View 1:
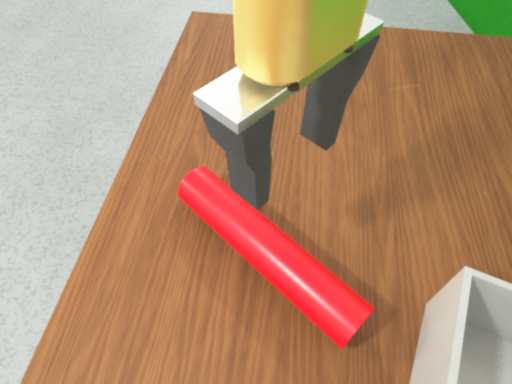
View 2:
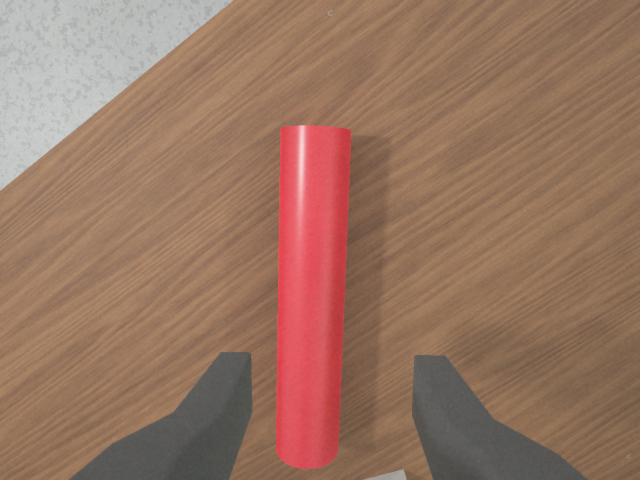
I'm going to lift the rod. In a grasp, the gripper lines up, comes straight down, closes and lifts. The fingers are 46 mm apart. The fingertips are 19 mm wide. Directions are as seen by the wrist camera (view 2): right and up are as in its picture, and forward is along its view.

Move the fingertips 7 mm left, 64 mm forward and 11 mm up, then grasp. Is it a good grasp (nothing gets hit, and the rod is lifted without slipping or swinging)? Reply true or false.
false

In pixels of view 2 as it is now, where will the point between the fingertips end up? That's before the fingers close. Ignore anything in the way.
[310, 307]

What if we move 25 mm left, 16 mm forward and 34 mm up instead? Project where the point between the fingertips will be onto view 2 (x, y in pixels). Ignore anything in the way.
[252, 263]

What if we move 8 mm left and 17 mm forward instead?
[305, 366]

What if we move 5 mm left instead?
[313, 384]

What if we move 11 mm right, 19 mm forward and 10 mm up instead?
[363, 335]

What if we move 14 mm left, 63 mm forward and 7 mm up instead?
[296, 319]

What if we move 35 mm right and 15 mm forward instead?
[440, 368]
